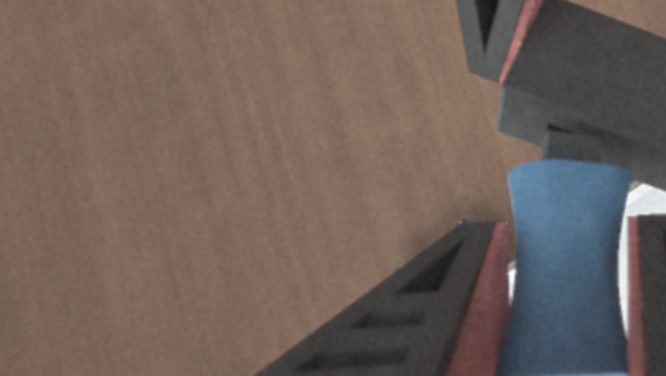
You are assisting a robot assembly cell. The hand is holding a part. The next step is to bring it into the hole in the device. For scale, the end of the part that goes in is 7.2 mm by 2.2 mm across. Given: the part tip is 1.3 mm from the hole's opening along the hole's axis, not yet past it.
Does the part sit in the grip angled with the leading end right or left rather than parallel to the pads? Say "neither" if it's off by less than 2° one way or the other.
neither
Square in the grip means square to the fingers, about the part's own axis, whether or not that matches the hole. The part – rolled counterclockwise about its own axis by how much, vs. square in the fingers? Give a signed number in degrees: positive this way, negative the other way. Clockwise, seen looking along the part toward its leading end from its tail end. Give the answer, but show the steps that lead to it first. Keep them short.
Across its leading end, its midline runs from [545, 133] to [598, 140]
Square in the fingers, that would run from [544, 138] to [600, 136]
So it's rolled about 23° clockwise
Answer: -23
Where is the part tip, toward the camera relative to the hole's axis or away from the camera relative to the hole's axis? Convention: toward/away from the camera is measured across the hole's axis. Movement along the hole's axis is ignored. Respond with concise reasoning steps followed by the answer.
Leading end at [572, 137], hole at [572, 136]
Gap along the axis ≈ 1.3 mm
Pushed straight in, it lands at [575, 128]
Its miss has a component of 8.4 px toward the camera
Scale that way ≈ 2.91 px/mm
Offset = 8.4 / 2.91 = 2.9 mm
Answer: Toward
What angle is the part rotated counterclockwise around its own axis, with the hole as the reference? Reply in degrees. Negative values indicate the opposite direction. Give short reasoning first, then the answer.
Across its leading end, its midline runs from [545, 133] to [598, 140]
Matched to the hole, that would run from [544, 136] to [599, 138]
So it's rolled about 11° clockwise
Answer: -11
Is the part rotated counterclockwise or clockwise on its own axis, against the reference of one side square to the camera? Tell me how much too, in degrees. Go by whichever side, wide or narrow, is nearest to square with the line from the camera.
Clockwise, 19°
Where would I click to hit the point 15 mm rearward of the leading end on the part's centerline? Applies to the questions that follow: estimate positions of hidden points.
[568, 256]
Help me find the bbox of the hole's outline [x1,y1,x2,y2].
[545, 123, 599, 149]
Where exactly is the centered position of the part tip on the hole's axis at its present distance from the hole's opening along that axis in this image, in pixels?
[569, 144]
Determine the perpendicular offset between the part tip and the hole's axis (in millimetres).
2.9 mm
